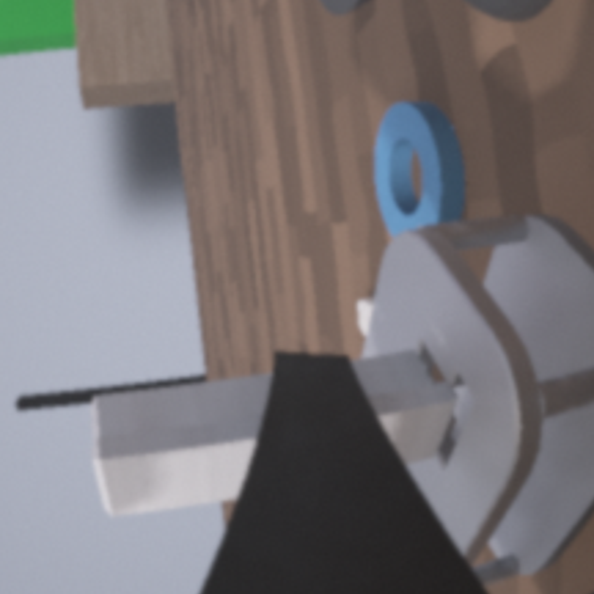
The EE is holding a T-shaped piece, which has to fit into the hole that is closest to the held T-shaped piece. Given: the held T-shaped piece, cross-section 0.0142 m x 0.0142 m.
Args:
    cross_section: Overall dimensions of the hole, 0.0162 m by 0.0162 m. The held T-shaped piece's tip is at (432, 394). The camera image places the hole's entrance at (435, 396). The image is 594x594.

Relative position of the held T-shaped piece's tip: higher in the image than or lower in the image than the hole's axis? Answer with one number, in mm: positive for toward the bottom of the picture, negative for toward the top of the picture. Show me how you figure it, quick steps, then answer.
Tip at (432, 394), hole at (435, 396)
Gap along the axis ≈ 0.2 mm
Pushed straight in, it lands at (433, 394)
Its miss has a component of 2.3 px toward the top of the picture
Scale that way ≈ 6.32 px/mm
Offset = 2.3 / 6.32 = 0.4 mm
Final answer: -0.4
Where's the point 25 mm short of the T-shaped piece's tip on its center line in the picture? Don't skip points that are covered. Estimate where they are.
(278, 423)
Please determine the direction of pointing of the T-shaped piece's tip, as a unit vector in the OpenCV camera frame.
[0.98, -0.10, 0.19]
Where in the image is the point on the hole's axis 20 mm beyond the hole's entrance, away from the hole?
(314, 420)
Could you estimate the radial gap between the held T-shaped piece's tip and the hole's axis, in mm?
0.9
